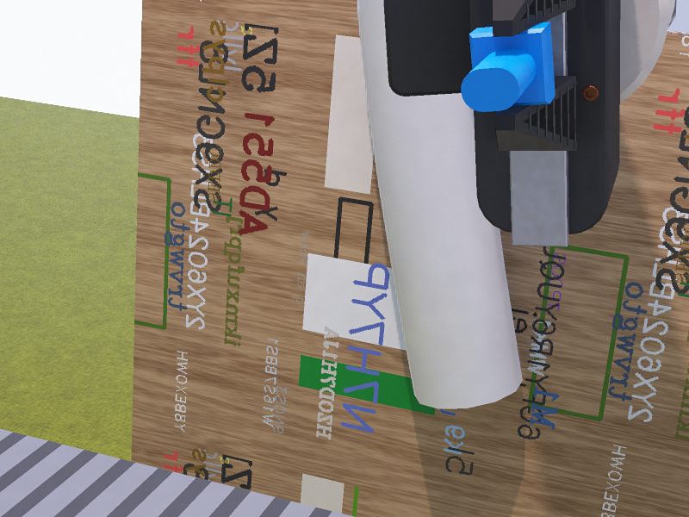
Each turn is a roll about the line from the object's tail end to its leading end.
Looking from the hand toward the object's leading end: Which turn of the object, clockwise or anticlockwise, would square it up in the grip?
anticlockwise
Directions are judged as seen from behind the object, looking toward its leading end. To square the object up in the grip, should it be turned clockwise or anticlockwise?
anticlockwise
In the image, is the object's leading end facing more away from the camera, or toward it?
toward
